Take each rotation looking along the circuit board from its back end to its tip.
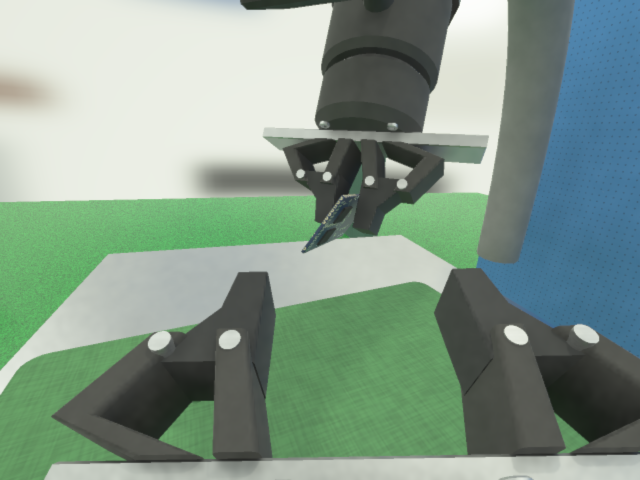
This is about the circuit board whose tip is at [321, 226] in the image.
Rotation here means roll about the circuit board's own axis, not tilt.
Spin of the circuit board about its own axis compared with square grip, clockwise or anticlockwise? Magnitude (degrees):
anticlockwise, 31°

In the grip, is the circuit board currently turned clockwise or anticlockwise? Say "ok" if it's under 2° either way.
anticlockwise
